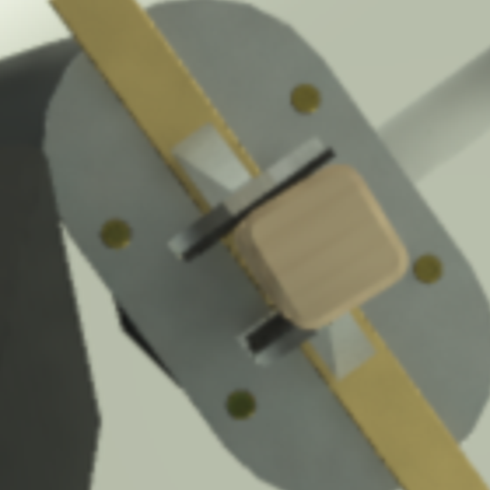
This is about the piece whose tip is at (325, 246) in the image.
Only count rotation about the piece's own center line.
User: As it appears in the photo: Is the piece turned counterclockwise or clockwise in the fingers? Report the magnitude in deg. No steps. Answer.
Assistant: Clockwise, 4°

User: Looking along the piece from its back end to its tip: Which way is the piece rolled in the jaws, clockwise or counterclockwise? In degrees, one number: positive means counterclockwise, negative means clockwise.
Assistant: 4

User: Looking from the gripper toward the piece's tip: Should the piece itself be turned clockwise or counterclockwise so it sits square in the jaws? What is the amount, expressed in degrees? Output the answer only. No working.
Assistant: Clockwise, 4°
